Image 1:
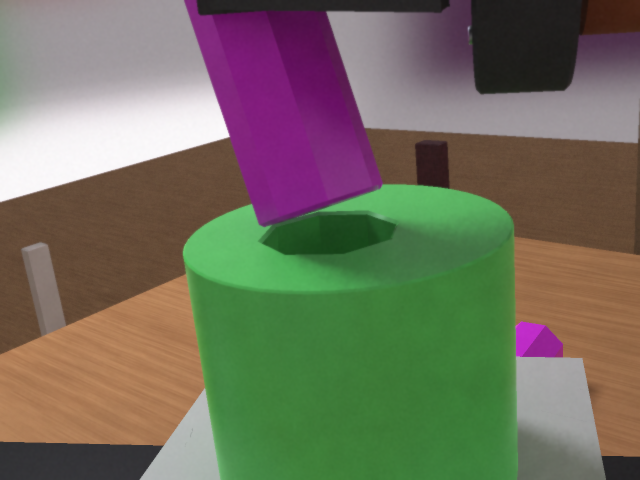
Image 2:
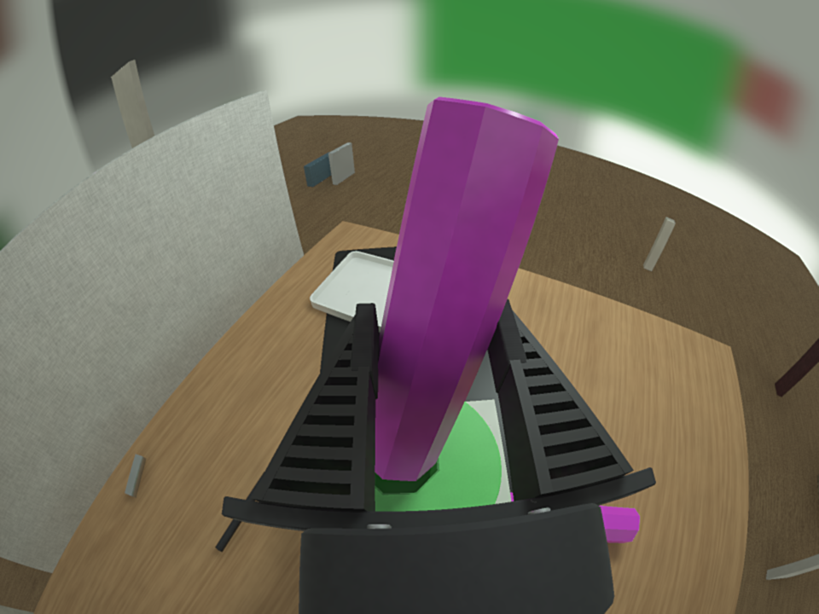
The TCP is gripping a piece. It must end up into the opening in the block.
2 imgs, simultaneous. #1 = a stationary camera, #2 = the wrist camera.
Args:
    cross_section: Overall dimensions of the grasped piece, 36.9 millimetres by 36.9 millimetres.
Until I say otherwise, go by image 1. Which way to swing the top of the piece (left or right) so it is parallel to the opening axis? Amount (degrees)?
13° right
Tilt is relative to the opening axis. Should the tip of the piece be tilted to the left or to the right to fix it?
The tip should be tilted to the left.
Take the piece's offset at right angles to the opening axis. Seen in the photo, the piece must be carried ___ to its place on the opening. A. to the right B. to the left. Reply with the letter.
A
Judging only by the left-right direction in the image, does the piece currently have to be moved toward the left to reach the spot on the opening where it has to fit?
No
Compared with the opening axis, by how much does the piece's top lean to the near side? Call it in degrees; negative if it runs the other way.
-17
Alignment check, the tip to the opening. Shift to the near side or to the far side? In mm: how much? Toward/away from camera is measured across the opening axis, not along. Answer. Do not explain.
0.1 mm to the near side
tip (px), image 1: (322, 207)
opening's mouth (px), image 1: (329, 231)
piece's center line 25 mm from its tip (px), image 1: (296, 129)
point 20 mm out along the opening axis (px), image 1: (323, 167)
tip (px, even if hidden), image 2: (397, 450)
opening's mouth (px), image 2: (398, 456)
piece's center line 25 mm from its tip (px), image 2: (407, 419)
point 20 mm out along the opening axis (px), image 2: (397, 444)
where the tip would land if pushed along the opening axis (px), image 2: (398, 454)
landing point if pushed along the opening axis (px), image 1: (325, 231)
